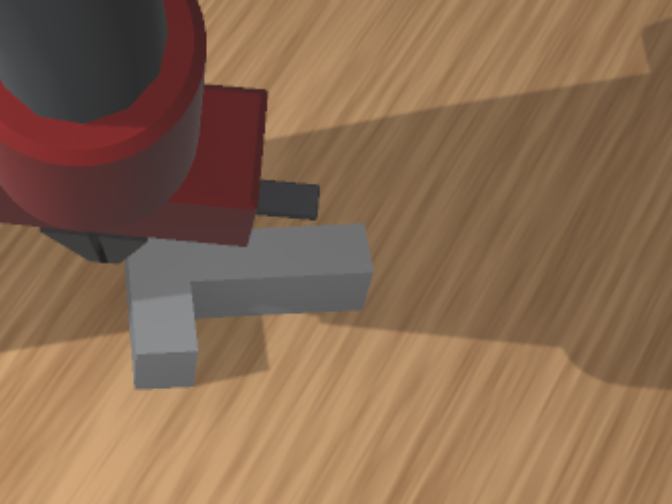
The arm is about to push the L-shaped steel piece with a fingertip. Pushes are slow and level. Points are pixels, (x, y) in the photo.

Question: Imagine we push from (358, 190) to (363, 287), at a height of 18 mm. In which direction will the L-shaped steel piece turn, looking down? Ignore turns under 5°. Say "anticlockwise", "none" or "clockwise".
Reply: clockwise
